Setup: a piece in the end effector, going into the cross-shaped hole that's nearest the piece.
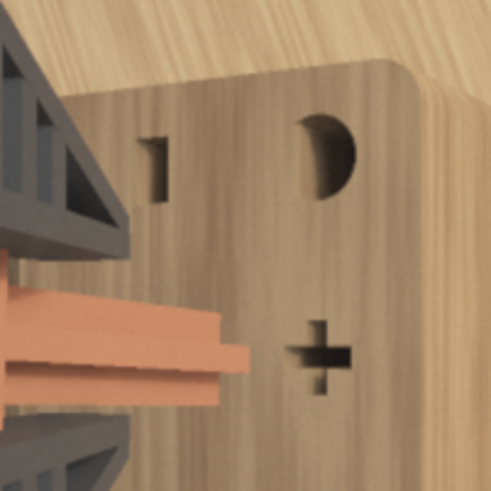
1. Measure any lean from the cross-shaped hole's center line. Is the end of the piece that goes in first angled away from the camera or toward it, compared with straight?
away
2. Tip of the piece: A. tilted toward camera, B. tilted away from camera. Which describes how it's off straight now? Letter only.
B
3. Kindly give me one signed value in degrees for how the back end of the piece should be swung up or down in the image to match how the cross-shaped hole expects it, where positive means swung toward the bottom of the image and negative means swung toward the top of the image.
+3°
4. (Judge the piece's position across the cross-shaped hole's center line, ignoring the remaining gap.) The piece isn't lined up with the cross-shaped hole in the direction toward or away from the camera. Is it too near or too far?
Too near
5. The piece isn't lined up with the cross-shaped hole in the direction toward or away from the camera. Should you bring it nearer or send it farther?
Farther
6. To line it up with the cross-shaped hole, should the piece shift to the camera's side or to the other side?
the other side
